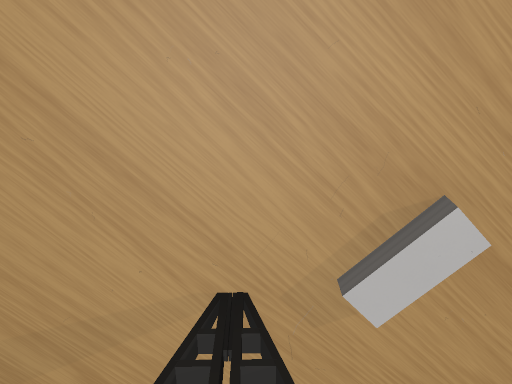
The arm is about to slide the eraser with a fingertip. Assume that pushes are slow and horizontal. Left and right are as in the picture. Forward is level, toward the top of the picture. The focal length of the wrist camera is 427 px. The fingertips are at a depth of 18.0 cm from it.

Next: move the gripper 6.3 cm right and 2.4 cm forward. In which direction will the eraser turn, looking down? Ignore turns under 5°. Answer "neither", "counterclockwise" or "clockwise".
neither
